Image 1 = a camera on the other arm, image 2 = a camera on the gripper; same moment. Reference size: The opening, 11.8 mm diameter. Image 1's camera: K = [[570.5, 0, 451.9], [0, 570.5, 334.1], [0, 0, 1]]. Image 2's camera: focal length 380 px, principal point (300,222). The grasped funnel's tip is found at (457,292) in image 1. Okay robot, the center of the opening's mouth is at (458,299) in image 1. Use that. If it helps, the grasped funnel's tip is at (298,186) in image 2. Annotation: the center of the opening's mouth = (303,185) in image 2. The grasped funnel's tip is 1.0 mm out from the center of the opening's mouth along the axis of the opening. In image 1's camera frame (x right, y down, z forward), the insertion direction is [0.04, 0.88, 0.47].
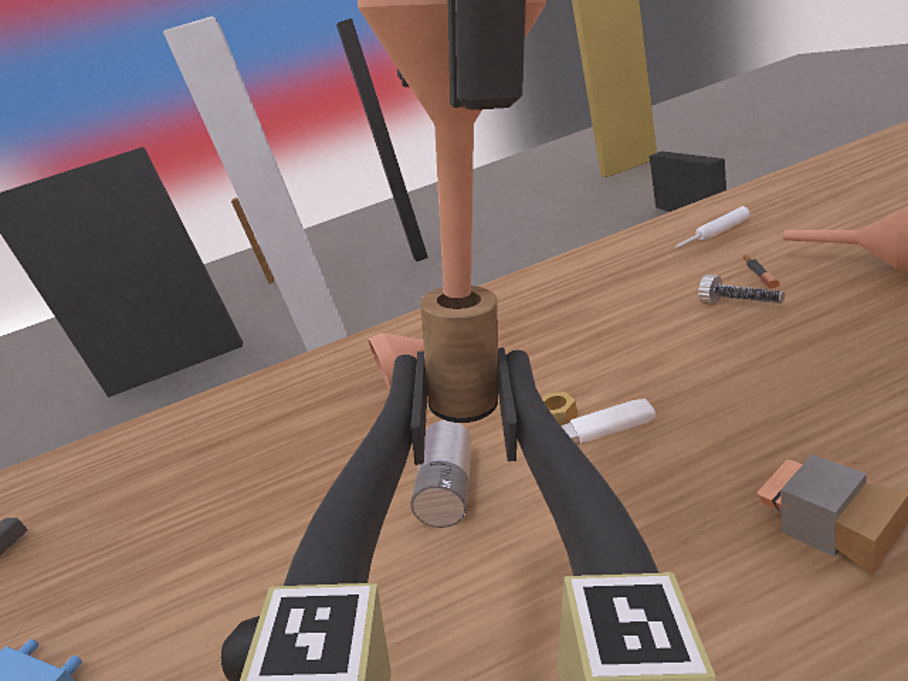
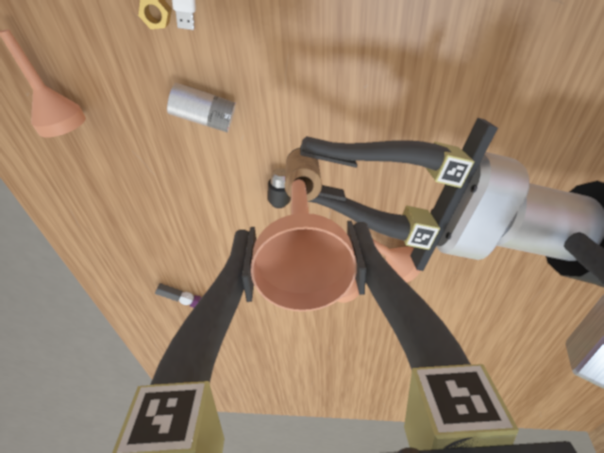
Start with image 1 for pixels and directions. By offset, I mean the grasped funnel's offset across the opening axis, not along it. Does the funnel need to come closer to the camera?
Yes.

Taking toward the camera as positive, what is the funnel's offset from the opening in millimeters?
-2.6 mm

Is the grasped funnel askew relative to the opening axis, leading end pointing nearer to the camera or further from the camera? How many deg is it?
Further, 1 degree
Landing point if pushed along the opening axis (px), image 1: (457,295)
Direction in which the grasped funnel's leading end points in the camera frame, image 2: [-0.03, -0.50, 0.86]
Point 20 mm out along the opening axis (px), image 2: (303,203)
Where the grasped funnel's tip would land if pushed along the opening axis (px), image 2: (298,185)
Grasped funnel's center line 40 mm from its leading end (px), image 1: (454,136)

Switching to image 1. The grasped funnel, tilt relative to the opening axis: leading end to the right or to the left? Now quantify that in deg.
Left, 1 degree

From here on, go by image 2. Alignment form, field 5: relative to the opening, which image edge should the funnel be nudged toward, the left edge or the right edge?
Right edge

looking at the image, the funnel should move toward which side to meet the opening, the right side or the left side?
the right side

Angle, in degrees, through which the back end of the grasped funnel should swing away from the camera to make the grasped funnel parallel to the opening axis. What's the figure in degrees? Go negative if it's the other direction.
1

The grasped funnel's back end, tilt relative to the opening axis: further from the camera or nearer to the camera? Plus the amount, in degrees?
Nearer, 1 degree

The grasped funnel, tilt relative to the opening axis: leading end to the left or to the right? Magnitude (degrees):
Left, 1 degree

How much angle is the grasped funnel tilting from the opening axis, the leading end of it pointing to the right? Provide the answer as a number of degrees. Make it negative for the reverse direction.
-1
